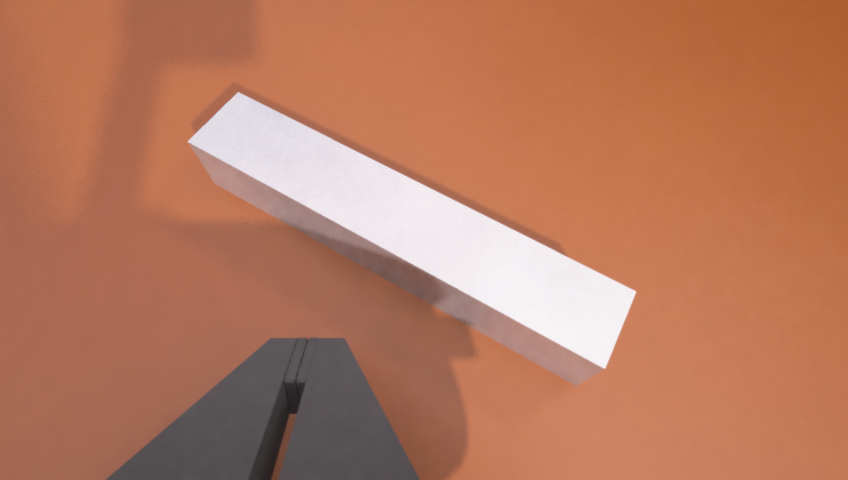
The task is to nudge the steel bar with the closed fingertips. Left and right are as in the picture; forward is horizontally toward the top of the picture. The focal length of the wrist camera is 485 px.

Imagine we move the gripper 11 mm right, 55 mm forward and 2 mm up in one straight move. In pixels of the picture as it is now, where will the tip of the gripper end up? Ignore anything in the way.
(366, 165)

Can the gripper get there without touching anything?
No

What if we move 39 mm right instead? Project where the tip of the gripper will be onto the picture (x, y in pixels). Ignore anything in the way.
(466, 353)

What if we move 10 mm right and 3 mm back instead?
(348, 363)

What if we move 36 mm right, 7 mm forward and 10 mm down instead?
(452, 338)

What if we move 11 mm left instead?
(264, 352)

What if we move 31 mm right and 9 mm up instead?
(435, 344)

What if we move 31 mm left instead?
(185, 352)

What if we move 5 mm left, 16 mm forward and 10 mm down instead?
(305, 304)
